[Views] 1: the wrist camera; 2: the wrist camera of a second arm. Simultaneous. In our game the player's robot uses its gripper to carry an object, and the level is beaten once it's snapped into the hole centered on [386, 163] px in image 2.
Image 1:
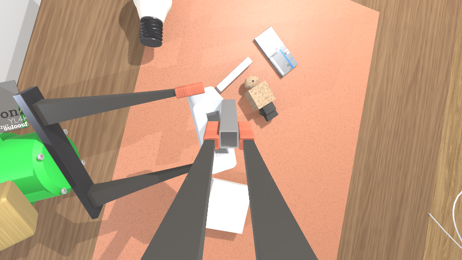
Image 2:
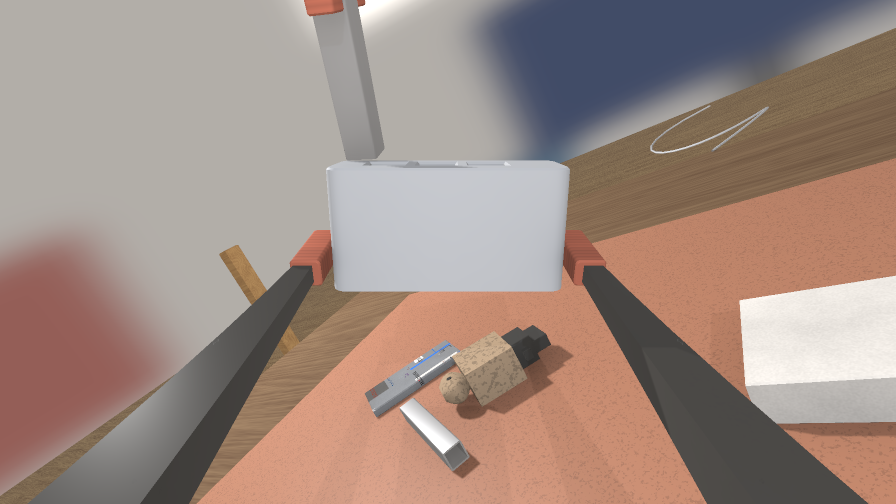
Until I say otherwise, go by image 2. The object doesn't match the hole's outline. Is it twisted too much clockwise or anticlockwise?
clockwise
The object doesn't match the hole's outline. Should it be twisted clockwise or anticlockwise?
anticlockwise
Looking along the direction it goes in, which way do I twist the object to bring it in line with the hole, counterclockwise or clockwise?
Twist it 10.1° counterclockwise.
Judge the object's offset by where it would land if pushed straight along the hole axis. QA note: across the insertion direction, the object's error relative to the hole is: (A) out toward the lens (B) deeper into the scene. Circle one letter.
B
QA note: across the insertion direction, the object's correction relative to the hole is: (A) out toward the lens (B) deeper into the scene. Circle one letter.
A
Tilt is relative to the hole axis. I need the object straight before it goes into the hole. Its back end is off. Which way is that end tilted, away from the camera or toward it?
Toward the camera.
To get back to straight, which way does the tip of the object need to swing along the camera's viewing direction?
Toward the camera
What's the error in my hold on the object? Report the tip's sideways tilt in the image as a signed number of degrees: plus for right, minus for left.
8.4°
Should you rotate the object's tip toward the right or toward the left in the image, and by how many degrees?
Toward the left, 8.4°
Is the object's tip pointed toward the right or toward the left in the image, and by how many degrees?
Toward the right, 8.4°
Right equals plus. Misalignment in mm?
-6.1 mm
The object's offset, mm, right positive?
-6.1 mm
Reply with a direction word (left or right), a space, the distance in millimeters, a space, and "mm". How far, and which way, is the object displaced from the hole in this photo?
left 6.1 mm
